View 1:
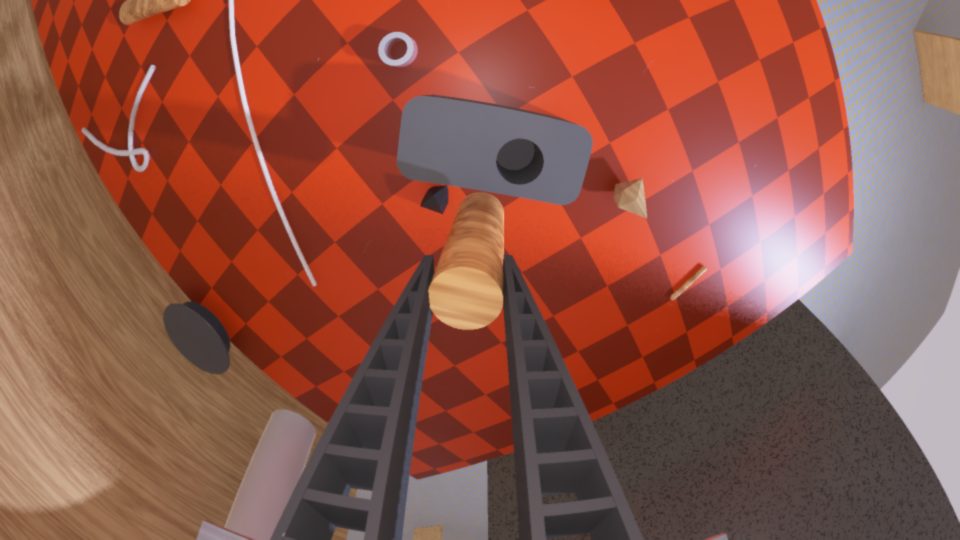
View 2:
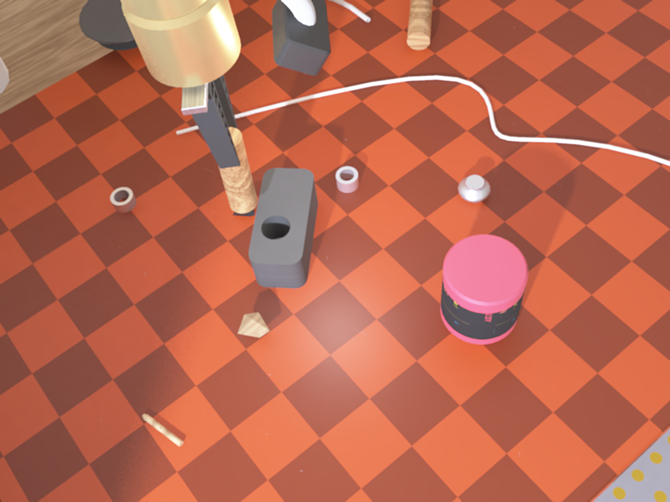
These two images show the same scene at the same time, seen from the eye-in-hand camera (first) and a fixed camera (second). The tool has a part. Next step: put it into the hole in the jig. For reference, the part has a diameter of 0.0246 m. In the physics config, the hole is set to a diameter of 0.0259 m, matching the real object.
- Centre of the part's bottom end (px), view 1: [480, 214]
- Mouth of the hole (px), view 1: [520, 161]
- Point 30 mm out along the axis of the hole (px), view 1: [527, 175]
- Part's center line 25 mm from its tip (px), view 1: [477, 233]
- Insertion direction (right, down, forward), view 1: [0.00, -0.50, 0.87]
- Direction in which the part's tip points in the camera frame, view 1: [0.07, -0.49, 0.87]
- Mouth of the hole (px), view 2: [275, 227]
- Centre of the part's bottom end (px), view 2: [243, 202]
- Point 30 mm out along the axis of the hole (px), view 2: [270, 207]
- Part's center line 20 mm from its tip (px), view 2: [239, 187]
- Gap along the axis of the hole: 12.7 mm
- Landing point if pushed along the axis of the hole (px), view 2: [246, 210]
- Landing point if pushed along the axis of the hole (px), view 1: [480, 206]
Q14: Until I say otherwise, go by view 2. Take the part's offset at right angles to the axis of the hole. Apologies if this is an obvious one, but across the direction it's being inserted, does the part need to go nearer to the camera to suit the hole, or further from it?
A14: nearer
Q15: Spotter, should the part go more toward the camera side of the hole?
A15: Yes
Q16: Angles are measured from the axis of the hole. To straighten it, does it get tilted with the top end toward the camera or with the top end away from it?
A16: Top toward
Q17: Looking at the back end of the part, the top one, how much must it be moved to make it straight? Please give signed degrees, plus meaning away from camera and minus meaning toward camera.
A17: -3.6°
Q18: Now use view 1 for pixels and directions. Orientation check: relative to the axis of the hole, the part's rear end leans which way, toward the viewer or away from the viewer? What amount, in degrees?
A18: Toward, 1.2 degrees
